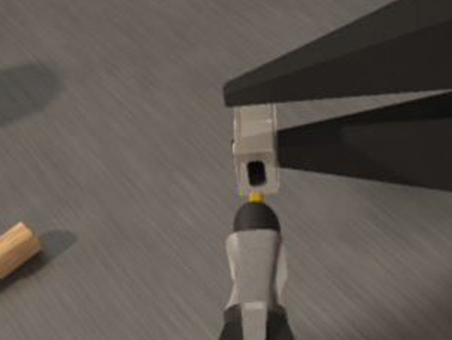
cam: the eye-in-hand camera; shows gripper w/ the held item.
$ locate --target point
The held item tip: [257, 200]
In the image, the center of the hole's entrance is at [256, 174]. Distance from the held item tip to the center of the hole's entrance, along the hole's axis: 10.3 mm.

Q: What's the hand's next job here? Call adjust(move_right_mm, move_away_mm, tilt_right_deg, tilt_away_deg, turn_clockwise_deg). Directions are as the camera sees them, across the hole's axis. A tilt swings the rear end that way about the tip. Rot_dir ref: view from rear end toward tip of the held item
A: adjust(-0.1, -0.4, 0, 0, 0)
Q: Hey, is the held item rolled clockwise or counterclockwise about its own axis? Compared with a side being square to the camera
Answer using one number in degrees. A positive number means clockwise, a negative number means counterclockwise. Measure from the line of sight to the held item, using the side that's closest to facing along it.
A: -6
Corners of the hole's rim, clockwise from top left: [246, 162], [263, 161], [266, 185], [250, 186]
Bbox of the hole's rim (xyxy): [246, 161, 266, 186]
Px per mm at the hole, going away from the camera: 2.9
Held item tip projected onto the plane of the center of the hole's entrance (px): [257, 175]
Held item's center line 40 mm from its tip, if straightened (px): [257, 319]
